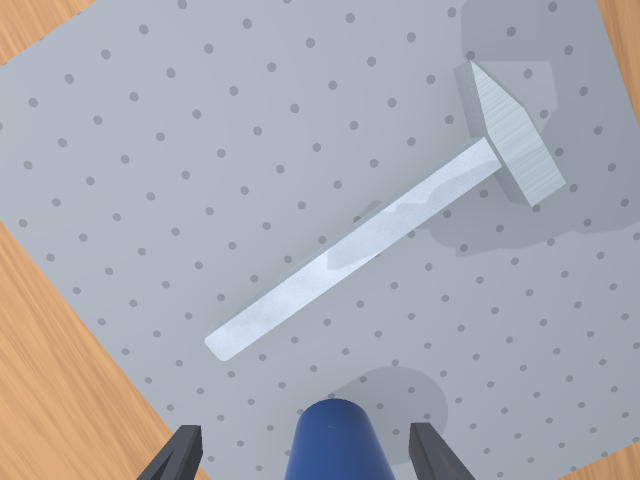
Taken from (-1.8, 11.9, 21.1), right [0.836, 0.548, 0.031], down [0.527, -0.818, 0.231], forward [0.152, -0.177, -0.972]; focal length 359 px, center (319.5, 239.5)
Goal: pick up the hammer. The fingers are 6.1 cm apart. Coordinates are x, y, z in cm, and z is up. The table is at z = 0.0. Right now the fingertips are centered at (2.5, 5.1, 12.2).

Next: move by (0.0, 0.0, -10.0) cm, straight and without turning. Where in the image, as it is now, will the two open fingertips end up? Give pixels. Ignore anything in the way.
(253, 302) and (361, 302)

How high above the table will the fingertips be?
2.2 cm

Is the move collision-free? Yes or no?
Yes
